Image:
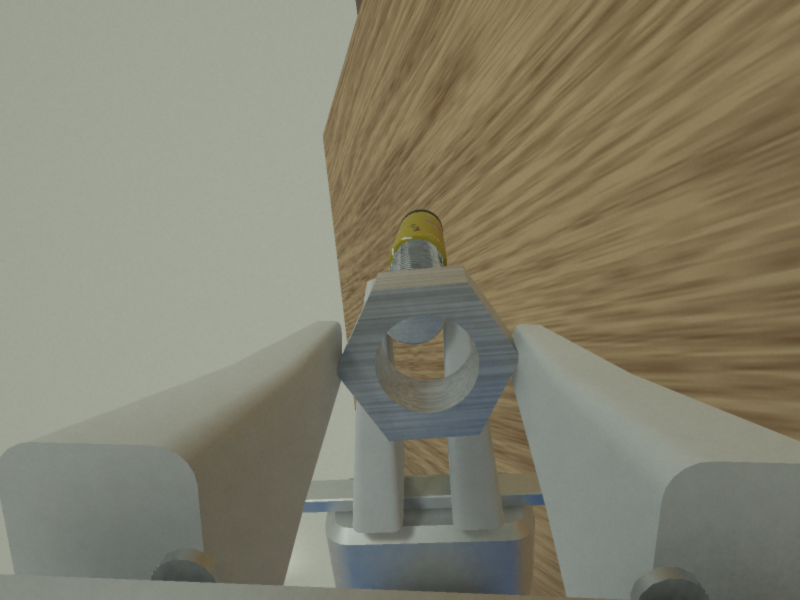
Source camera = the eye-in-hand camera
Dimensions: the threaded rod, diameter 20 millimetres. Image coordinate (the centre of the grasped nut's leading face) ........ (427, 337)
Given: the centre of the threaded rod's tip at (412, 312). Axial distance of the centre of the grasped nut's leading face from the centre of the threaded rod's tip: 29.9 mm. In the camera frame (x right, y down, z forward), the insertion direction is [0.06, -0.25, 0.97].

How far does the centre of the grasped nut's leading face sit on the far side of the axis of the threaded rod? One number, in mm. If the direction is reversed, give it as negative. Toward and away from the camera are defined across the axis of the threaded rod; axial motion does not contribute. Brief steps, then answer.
Leading end at (427, 337), threaded rod at (412, 312)
Gap along the axis ≈ 29.9 mm
Pushed straight on, it lands at (427, 303)
Its miss has a component of 9.5 px nearer to the camera
Scale that way ≈ 3.51 px/mm
Offset = 9.5 / 3.51 = 2.7 mm
=> -2.7

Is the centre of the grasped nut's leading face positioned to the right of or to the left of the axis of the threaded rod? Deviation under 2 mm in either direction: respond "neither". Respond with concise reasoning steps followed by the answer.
Leading end at (427, 337), threaded rod at (412, 312)
Gap along the axis ≈ 29.9 mm
Pushed straight on, it lands at (427, 303)
Its miss has a component of 14.1 px to the right
Scale that way ≈ 3.64 px/mm
Offset = 14.1 / 3.64 = 3.9 mm
=> Right

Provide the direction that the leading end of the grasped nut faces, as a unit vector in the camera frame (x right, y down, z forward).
[0.06, -0.25, 0.97]

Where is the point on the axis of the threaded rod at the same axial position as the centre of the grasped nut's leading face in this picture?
(409, 348)

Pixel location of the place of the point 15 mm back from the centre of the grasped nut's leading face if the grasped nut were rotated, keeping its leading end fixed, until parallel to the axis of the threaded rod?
(426, 361)
